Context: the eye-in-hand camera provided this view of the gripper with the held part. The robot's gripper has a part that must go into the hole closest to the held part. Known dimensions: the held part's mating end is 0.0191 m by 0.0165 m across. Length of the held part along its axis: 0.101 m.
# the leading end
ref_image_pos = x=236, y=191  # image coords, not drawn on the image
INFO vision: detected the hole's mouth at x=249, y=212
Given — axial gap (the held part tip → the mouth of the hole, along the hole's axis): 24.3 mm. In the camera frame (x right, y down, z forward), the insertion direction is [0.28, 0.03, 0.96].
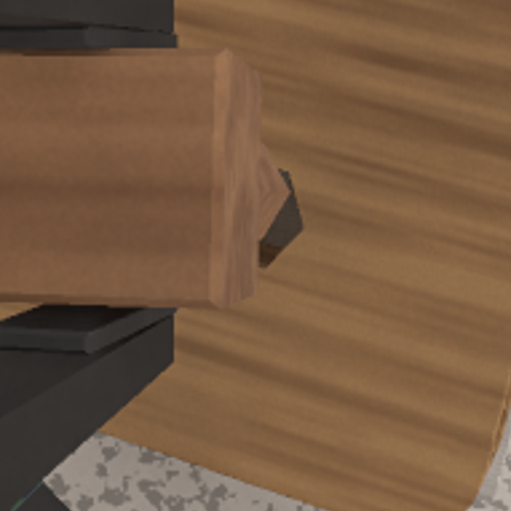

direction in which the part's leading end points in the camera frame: [0.15, 0.10, 0.98]
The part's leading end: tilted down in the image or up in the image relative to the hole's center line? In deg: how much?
2° down
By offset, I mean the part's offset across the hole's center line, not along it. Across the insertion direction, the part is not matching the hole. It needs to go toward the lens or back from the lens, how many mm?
Back from the lens, 5 mm.
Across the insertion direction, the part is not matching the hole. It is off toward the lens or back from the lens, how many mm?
Toward the lens, 5 mm.
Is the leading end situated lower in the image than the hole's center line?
no
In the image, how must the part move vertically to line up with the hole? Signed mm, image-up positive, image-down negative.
-4 mm
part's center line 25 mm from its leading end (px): x=212, y=188
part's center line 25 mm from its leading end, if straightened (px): x=191, y=198
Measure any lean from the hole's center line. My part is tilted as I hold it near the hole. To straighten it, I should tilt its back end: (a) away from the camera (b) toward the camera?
a
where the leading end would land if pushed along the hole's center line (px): x=271, y=185
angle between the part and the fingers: 10°
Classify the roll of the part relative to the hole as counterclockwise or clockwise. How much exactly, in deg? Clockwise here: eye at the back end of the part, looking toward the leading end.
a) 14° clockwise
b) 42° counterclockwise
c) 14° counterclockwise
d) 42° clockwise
c
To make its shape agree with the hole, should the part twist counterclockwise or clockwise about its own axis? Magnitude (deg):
14° clockwise
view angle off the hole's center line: 16°
